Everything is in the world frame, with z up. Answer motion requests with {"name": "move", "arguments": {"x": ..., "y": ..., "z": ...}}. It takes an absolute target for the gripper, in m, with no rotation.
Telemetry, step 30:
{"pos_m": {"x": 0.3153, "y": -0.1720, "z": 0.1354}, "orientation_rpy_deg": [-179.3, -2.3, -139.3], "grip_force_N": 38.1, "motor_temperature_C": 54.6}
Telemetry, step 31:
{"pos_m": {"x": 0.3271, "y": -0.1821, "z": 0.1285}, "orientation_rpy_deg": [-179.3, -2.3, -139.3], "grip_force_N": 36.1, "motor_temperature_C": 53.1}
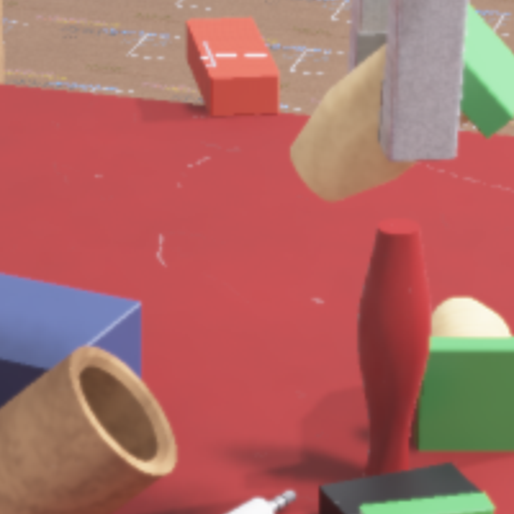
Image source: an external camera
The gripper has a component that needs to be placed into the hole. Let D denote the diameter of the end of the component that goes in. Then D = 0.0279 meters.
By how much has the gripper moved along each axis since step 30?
{"x": 0.0118, "y": -0.0101, "z": -0.0069}
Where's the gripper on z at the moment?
0.1285 m
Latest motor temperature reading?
53.1 C
